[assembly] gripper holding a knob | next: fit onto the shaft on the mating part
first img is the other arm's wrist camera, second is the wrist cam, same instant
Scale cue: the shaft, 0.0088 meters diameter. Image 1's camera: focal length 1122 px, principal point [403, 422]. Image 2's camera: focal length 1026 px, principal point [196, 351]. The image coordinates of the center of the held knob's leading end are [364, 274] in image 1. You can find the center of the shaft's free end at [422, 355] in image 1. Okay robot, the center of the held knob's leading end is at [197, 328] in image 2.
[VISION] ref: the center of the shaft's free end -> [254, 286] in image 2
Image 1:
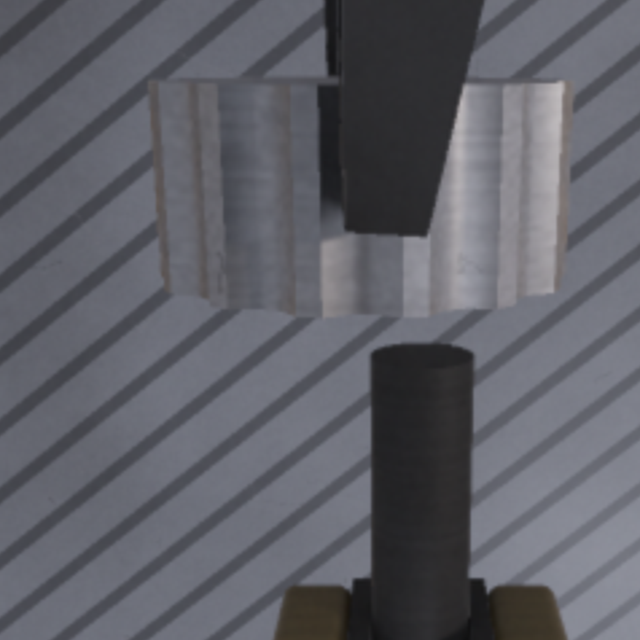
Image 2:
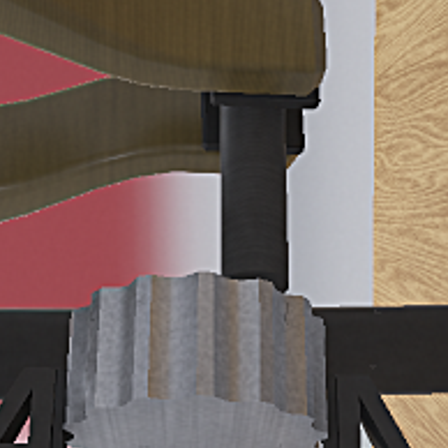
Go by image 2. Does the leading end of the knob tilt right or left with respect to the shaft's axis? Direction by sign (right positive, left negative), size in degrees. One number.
0
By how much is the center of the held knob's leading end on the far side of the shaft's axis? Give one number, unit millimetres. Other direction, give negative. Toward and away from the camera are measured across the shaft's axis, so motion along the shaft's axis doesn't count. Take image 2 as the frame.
-5.4
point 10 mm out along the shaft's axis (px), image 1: [423, 235]
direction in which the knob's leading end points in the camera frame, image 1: [0.00, 0.95, 0.31]
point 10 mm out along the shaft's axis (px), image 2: [255, 359]
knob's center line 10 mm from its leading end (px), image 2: [195, 407]
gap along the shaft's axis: 8.2 mm
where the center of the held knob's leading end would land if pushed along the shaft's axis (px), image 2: [197, 266]
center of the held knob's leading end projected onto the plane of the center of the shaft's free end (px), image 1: [365, 380]
